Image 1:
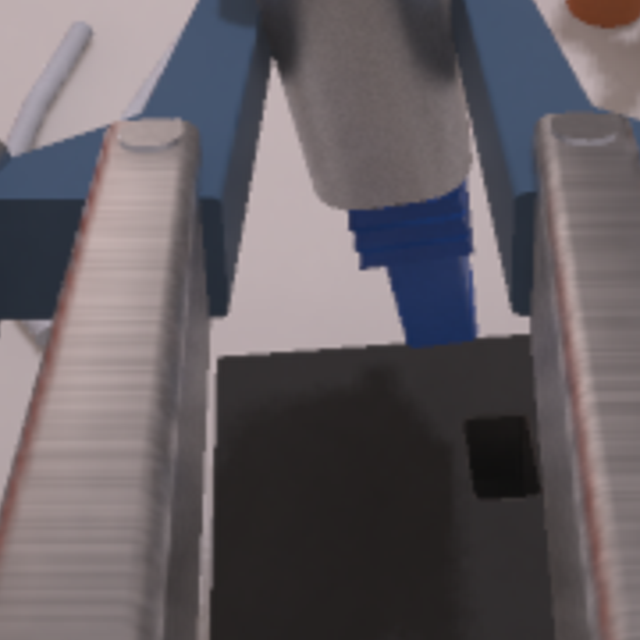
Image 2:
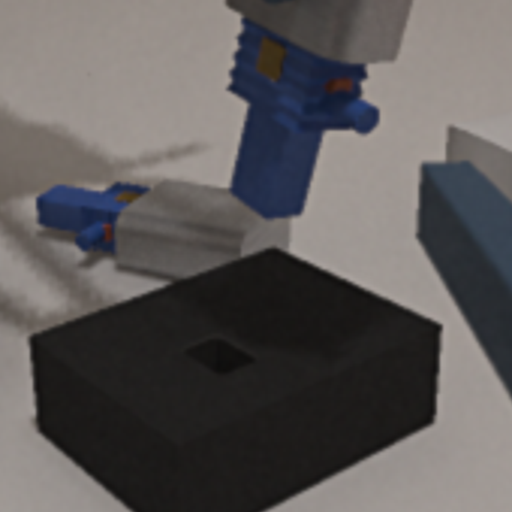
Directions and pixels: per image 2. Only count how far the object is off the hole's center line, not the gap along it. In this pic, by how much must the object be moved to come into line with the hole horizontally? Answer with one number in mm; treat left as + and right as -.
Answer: +9.1 mm
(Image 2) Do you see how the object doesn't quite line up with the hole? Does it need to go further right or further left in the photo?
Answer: It needs to go further left.
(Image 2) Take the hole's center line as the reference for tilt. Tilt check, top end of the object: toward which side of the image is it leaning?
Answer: Right
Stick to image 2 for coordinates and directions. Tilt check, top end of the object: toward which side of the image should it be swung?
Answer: Left
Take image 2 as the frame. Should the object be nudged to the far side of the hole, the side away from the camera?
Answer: No
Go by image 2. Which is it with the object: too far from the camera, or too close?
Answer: Too far from the camera, 2.3 mm.
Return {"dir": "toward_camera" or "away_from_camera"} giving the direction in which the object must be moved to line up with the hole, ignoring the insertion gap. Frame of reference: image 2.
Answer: {"dir": "toward_camera"}
